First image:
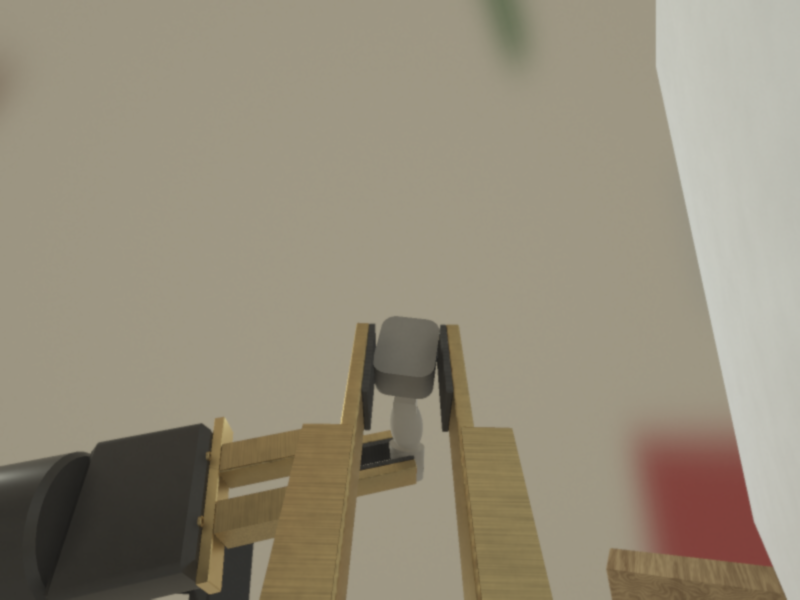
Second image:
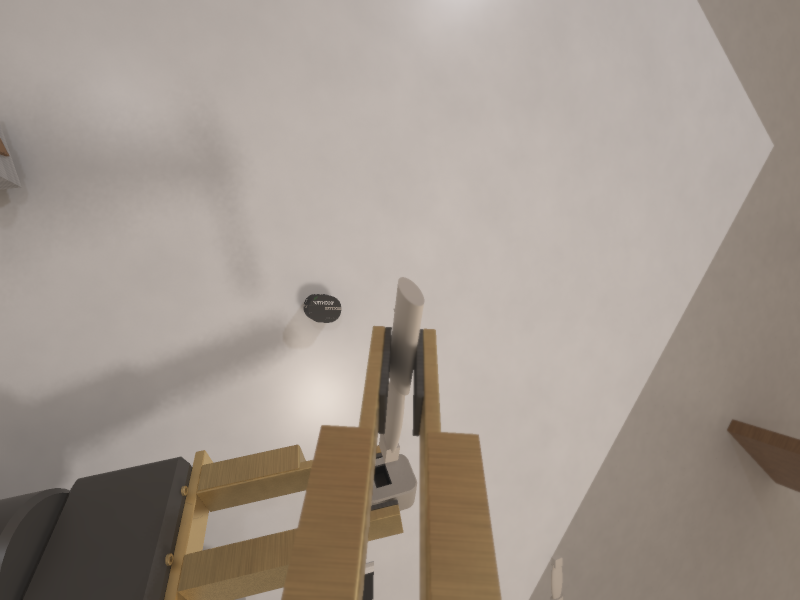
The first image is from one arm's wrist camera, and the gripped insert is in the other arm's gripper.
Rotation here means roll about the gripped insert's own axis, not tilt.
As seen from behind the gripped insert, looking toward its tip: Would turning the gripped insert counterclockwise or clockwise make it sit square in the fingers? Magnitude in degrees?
21° clockwise
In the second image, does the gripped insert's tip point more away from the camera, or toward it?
Away
